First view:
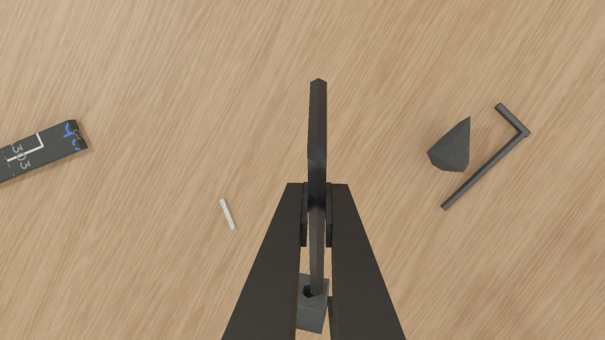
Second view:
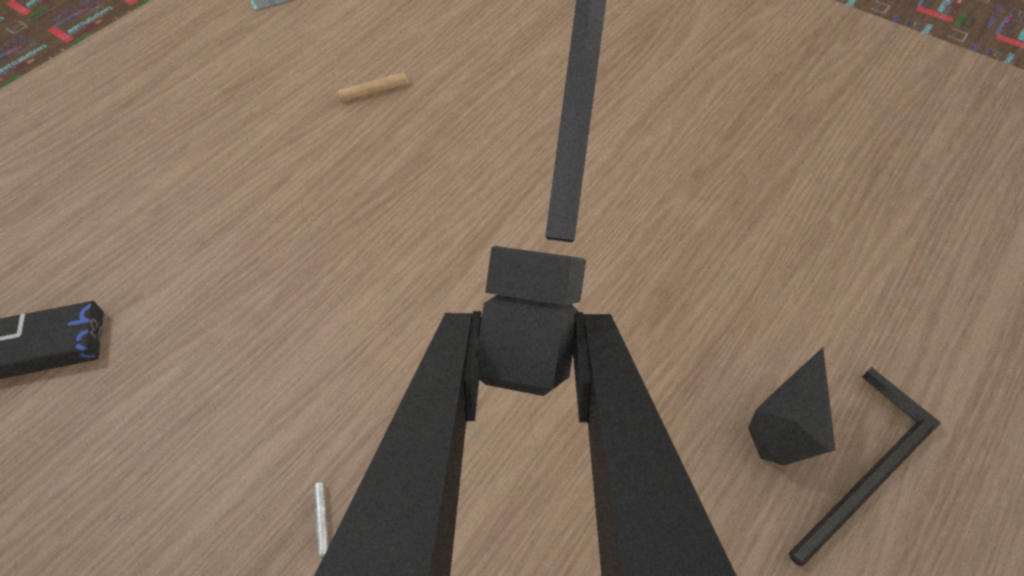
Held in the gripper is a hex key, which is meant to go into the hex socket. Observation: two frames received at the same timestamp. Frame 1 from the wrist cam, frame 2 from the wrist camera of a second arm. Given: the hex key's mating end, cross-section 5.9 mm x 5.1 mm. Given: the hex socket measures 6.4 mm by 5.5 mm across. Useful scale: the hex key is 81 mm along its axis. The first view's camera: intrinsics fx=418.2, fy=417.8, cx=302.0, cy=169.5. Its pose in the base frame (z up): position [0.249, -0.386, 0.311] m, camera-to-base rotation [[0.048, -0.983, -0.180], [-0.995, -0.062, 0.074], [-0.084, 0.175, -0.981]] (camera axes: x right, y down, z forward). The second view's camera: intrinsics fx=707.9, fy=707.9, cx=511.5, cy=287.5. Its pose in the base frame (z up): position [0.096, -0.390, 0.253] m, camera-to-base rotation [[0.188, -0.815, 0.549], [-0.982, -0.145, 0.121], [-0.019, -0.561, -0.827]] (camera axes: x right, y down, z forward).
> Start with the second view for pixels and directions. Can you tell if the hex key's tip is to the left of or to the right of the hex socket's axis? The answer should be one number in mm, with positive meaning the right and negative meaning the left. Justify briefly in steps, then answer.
Tip at (559, 240), hex socket at (541, 252)
Gap along the axis ≈ 2.4 mm
Pushed straight in, it lands at (557, 254)
Its miss has a component of 16.8 px to the right
Scale that way ≈ 5.69 px/mm
Offset = 16.8 / 5.69 = 3.0 mm
Final answer: 3.0
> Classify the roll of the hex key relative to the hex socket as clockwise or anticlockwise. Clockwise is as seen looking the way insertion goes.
anticlockwise
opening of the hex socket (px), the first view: (309, 291)
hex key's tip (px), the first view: (316, 289)
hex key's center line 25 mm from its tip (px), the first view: (316, 255)
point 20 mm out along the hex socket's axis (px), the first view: (309, 265)
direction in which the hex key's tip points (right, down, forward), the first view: [0.02, 0.69, 0.72]
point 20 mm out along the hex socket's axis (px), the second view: (556, 138)
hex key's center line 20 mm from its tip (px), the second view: (574, 126)
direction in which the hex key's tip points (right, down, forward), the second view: [-0.13, 0.99, 0.04]
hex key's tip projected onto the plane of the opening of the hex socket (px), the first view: (316, 292)
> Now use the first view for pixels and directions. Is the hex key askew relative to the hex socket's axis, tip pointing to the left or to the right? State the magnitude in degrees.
0°
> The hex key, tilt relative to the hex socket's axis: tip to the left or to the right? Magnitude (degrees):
0°
